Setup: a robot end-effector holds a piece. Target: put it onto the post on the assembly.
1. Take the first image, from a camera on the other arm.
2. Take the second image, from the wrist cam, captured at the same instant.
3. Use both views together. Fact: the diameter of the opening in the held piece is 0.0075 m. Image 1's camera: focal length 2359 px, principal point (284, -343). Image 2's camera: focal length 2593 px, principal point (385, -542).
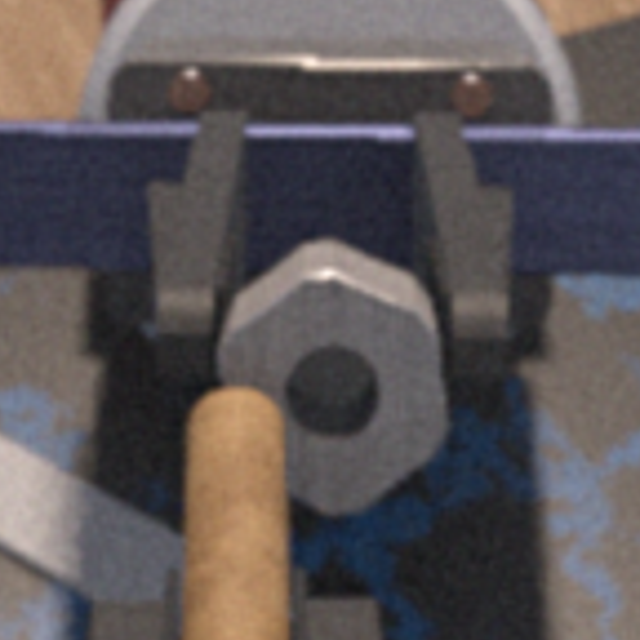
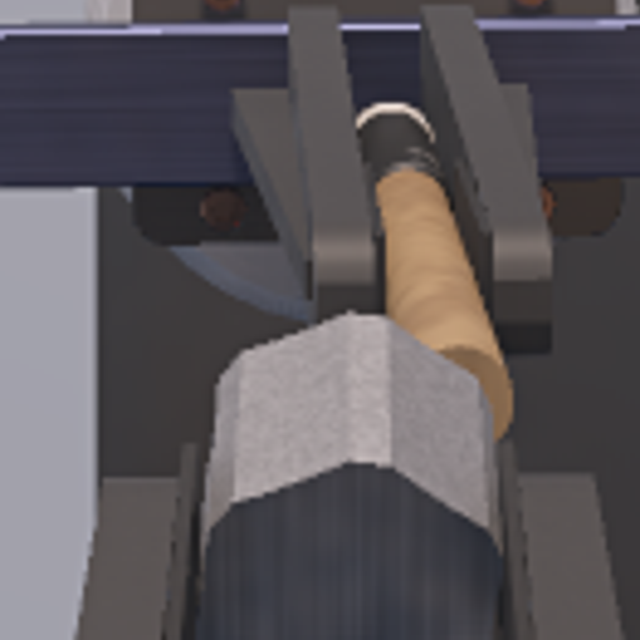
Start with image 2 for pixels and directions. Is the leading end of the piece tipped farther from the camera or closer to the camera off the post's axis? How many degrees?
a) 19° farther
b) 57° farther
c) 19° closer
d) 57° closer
c
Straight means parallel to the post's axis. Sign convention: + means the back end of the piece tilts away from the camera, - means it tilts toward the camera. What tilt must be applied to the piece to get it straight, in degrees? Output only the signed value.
-19
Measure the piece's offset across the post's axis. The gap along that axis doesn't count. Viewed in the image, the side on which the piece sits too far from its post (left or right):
Left
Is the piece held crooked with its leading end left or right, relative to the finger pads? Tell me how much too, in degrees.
0°
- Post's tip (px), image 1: (236, 429)
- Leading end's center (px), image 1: (332, 393)
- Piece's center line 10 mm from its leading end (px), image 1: (332, 366)
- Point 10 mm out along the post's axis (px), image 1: (237, 357)
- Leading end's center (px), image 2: (348, 440)
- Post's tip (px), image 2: (459, 401)
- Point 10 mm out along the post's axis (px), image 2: (471, 448)
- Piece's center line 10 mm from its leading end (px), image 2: (348, 547)
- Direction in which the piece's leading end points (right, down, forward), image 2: [-0.01, -0.27, 0.96]
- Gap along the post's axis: 5.7 mm
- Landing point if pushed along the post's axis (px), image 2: (345, 413)
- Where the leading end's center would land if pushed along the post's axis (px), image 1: (335, 436)
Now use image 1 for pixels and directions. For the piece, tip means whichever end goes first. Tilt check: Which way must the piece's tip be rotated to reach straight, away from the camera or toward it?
The tip must be rotated 20° away from the camera.
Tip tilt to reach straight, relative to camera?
20° away from the camera.
